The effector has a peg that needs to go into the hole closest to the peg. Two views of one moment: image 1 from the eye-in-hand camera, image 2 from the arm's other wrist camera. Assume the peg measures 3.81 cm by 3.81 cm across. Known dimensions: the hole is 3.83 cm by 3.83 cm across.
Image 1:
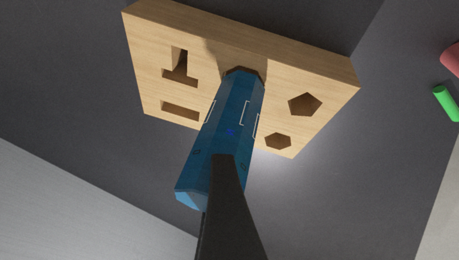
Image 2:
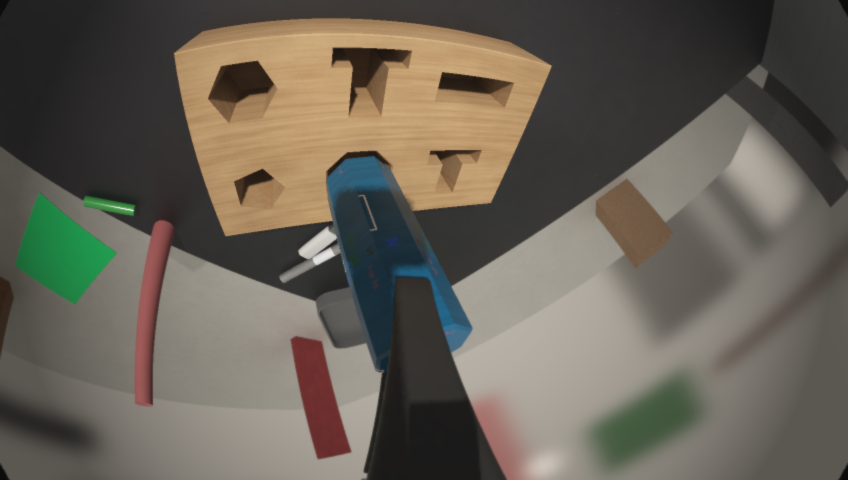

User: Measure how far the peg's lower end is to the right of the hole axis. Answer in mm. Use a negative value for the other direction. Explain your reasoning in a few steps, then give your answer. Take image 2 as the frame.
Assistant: Leading end at [358, 183], hole at [359, 179]
Gap along the axis ≈ 3.6 mm
Pushed straight in, it lands at [357, 180]
Its miss has a component of 2.1 px to the left
Scale that way ≈ 1.68 px/mm
Offset = 2.1 / 1.68 = 1.2 mm
Answer: -1.2

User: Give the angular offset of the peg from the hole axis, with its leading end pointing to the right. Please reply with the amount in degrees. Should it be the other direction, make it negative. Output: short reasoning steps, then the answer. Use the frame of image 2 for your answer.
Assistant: Leading end at [358, 183]
50 mm back along its center line: [381, 246]
If it were straight, that would be at [379, 250]
The difference has a component of 3.4 px to the right
At about 2.09 px/mm, that's 3.4 / 2.09 = 1.6 mm
Its back end leans asin(1.6 / 50) = 2° that way, so its leading end points to the left
Answer: -2

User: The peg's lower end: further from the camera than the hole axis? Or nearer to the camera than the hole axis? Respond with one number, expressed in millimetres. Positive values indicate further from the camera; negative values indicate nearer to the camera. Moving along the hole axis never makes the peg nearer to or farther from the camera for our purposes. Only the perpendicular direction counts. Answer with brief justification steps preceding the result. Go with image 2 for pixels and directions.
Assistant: Image 2: leading end at [358, 183], hole at [359, 179]
Image 1: leading end at [242, 88], hole at [242, 86]
Let g be the gap along the axis, d the offset away from image 2's camera, and s the offset to the right in image 2
s ≈ -1.2 mm
In image 2 it looks 2.4 mm out along the axis: 0.65 g + 0.76 d = 2.4
In image 1 it looks 1.8 mm out along the axis: 0.6 g - 0.77 d + 0.2 s = 1.8
Solving: g = 3.6 mm, d = 0.1 mm
Answer: 0.1

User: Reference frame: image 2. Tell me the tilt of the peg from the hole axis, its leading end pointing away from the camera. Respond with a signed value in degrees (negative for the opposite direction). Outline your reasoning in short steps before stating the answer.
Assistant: Leading end at [358, 183]
50 mm back along its center line: [381, 246]
If it were straight, that would be at [379, 250]
The difference has a component of 2.7 px nearer to the camera
At about 1.22 px/mm, that's 2.7 / 1.22 = 2.2 mm
Its back end leans asin(2.2 / 50) = 3° that way, so its leading end points further from the camera
Answer: 3
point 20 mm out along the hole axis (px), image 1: [238, 100]
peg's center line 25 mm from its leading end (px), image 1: [236, 107]
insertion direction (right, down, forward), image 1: [0.22, -0.74, 0.64]
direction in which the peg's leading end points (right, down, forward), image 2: [-0.37, -0.72, 0.59]
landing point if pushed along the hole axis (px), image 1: [243, 86]

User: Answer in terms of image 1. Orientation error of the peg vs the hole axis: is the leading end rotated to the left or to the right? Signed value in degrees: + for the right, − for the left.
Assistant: 1

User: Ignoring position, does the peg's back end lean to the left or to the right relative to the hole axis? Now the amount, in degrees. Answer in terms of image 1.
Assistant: left, 1°

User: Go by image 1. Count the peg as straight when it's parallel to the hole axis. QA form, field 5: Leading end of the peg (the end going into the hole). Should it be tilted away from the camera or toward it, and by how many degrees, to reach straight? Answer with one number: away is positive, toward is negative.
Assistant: 3°

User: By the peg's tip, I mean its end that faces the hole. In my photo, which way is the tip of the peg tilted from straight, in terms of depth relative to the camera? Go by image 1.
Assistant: Toward the camera
